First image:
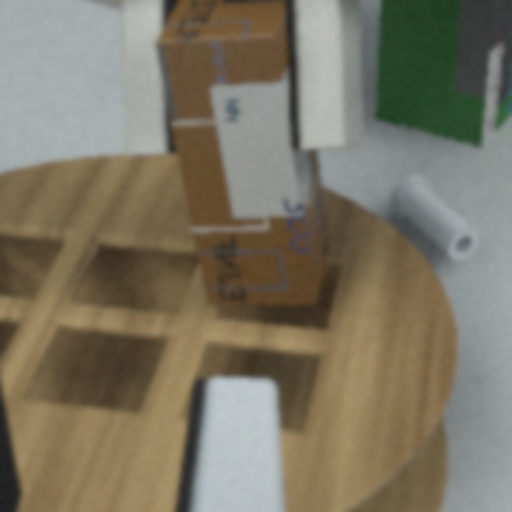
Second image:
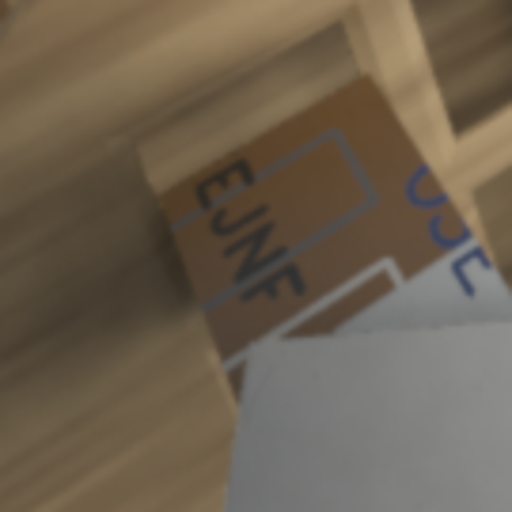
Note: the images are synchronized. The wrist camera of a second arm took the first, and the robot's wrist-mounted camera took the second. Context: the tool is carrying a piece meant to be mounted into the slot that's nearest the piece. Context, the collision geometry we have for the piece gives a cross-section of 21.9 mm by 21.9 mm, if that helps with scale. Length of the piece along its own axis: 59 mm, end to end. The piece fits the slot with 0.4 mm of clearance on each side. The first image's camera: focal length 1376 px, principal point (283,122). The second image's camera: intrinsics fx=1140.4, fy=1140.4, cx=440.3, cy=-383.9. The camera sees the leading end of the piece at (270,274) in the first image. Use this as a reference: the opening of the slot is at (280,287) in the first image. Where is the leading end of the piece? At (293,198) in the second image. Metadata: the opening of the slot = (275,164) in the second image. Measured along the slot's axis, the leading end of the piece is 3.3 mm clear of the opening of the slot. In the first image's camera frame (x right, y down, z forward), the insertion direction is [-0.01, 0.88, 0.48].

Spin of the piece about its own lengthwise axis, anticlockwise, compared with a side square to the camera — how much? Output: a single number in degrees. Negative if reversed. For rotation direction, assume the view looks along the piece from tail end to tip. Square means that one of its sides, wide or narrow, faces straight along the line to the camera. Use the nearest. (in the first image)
-15.5
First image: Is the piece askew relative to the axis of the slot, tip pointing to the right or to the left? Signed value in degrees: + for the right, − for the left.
8.3
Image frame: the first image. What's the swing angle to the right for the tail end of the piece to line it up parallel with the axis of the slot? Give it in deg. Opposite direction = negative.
8.3
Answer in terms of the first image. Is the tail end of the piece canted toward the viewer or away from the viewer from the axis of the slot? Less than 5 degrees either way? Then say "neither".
neither
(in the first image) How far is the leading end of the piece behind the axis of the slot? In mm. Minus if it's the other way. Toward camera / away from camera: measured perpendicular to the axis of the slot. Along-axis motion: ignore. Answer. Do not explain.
0.1
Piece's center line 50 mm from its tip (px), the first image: (233,55)
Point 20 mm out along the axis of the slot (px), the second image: (348,313)
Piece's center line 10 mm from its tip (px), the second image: (333,280)
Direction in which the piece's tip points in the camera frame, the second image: [-0.48, -0.35, 0.80]
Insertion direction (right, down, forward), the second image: [-0.44, -0.23, 0.87]
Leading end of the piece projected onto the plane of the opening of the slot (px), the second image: (282,177)
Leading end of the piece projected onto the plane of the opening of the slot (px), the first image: (270,287)
